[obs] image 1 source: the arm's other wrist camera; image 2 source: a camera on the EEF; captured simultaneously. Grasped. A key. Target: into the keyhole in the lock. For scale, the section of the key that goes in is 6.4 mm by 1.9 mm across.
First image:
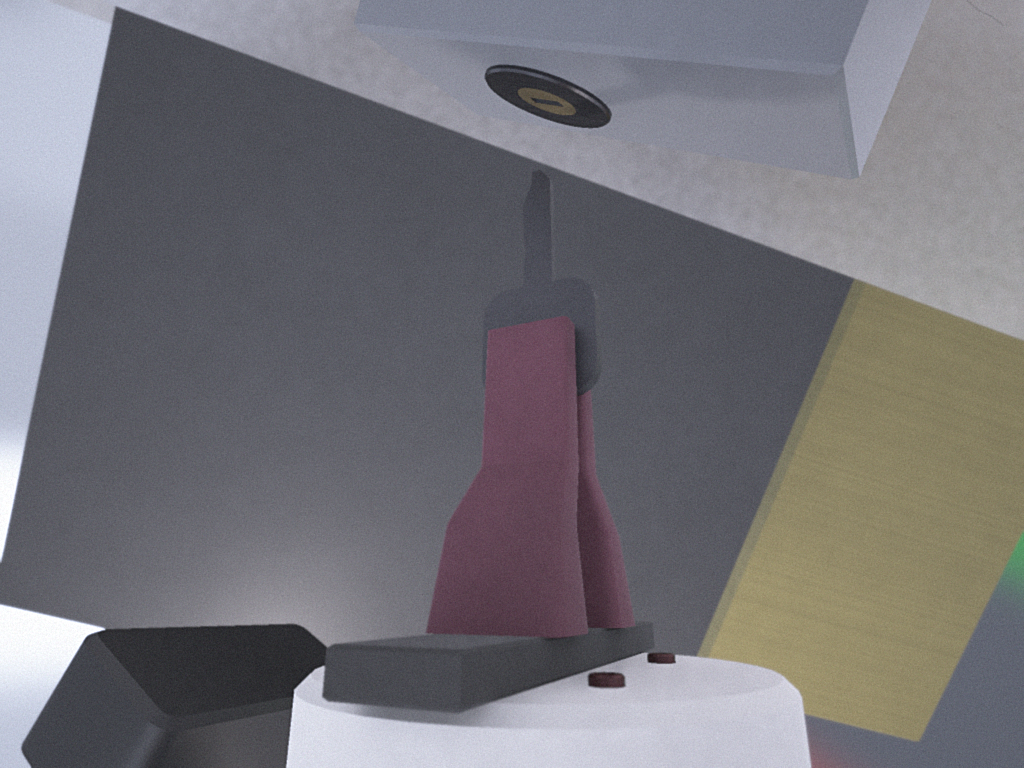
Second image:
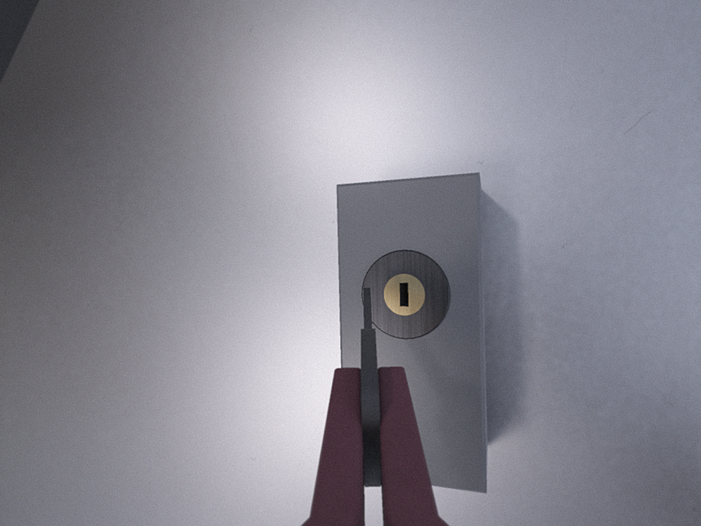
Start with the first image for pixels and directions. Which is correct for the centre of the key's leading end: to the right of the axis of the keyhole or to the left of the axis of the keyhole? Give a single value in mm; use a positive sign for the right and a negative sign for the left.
+2.8
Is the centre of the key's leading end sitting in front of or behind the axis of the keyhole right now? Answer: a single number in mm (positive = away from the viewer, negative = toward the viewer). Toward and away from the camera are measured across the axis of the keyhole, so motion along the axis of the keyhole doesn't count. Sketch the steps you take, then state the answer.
The first image: tip at (537,173), keyhole at (546,101)
The second image: tip at (366,290), keyhole at (404,294)
Let g be the gap along the axis, d the offset away from the first image's camera, and s the offset to the right in the first image
s ≈ 2.8 mm
In the first image it looks 14.0 mm out along the axis: 0.96 g + 0.26 d = 14.0
In the second image it looks -5.1 mm across the axis (down is positive): -0.85 d + 0.53 s = -5.1
Solving: g = 12.5 mm, d = 7.7 mm
So: +7.7
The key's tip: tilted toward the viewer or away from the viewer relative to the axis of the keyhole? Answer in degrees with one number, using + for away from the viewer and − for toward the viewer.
+30
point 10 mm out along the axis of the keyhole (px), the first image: (531,151)
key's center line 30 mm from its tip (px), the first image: (539,296)
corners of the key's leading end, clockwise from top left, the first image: (531,172), (540,169), (543,174), (535,177)
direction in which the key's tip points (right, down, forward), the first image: [0.00, -0.95, 0.33]
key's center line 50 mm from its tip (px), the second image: (371,449)
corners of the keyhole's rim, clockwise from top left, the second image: (399,282), (408,282), (408,306), (399,306)
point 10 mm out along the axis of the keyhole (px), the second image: (397,297)
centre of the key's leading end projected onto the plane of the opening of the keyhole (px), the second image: (378,287)
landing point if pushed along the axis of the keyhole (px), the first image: (556,116)
